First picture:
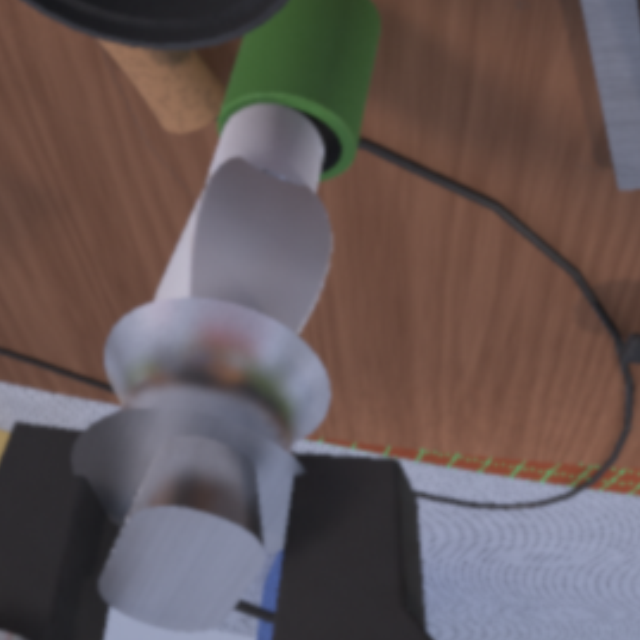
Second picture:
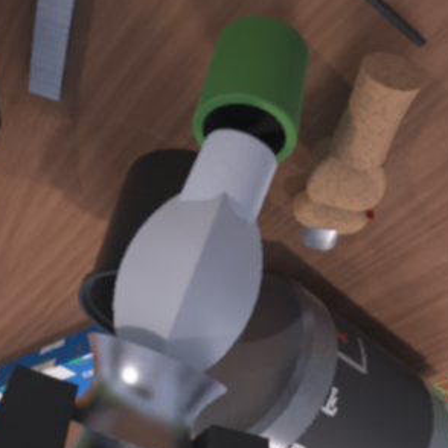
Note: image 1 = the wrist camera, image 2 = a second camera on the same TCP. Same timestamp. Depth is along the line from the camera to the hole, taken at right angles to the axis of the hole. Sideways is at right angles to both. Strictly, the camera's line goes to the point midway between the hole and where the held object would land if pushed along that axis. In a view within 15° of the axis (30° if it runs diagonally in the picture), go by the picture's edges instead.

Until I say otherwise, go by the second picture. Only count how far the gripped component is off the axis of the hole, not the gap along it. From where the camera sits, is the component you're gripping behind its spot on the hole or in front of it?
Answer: Behind
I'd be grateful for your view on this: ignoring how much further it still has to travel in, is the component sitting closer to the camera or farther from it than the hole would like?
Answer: farther
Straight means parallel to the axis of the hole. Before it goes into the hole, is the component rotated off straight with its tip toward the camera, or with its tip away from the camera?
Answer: It's rotated with its tip toward the camera.
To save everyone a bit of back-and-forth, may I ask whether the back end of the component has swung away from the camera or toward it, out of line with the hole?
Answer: Away
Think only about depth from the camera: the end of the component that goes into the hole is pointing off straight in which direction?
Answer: Toward the camera
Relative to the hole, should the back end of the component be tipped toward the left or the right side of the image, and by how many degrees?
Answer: Toward the right side, 10.1 degrees
